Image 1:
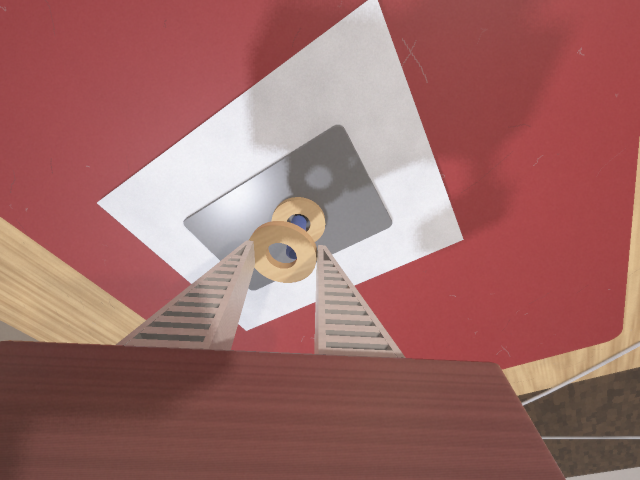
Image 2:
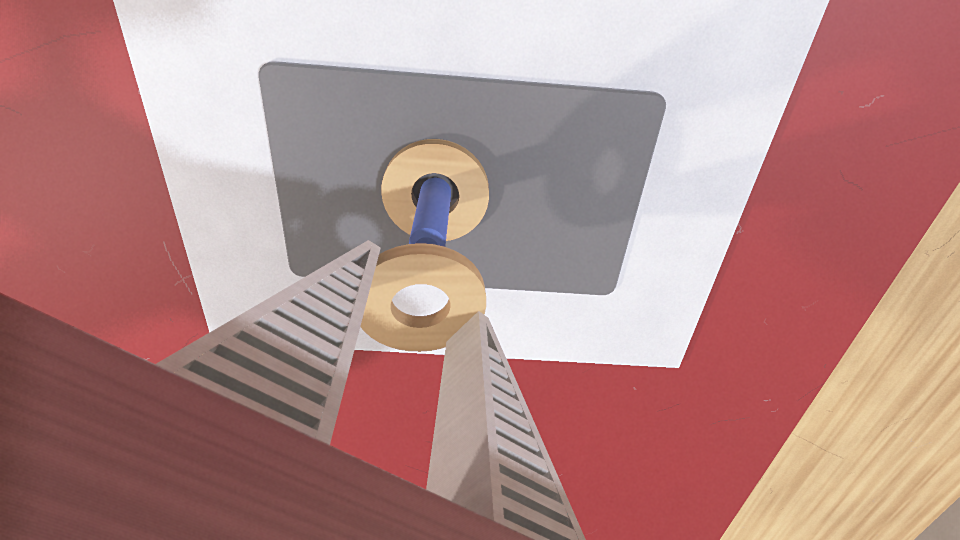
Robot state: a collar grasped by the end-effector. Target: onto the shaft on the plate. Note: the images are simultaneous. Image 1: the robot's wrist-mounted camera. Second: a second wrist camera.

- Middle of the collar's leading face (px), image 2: (420, 295)
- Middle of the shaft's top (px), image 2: (426, 247)
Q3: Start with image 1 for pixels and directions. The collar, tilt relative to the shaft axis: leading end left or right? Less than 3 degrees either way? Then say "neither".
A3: Right
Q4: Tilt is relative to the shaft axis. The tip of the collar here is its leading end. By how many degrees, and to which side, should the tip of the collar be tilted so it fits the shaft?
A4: 8.0° to the left
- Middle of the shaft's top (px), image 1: (294, 254)
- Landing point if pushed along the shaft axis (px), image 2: (423, 276)
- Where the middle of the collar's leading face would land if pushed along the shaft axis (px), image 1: (285, 241)
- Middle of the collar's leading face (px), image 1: (283, 250)
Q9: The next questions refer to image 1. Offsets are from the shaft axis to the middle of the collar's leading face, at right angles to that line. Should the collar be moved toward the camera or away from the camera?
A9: away from the camera
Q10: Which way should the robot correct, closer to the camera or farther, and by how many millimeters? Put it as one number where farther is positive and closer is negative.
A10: +8 mm
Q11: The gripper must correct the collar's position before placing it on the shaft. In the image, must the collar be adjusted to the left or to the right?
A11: To the right
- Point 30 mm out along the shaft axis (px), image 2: (415, 313)
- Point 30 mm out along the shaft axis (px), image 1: (289, 291)
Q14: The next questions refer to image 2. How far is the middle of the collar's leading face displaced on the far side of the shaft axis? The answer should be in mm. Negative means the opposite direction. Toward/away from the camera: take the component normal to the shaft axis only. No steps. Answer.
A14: 10
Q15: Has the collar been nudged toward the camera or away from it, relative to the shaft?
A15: Away from it
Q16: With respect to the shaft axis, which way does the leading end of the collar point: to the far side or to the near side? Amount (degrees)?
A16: Near side, 4.2 degrees
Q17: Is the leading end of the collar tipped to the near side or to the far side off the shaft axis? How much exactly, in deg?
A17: Near side, 4.2 degrees
